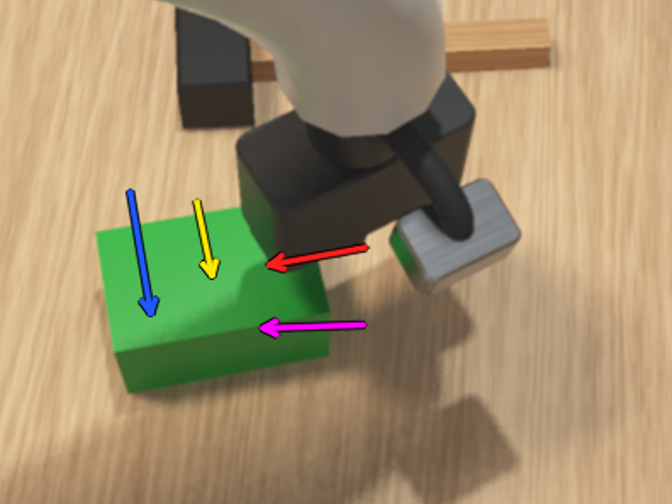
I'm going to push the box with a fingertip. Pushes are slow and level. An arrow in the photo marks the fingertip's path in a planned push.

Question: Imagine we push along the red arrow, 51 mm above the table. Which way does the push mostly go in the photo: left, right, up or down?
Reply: left

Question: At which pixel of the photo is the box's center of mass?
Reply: (214, 295)

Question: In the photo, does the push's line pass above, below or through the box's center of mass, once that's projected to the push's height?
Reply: Through it

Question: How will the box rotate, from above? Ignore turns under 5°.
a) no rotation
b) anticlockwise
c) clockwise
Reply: a
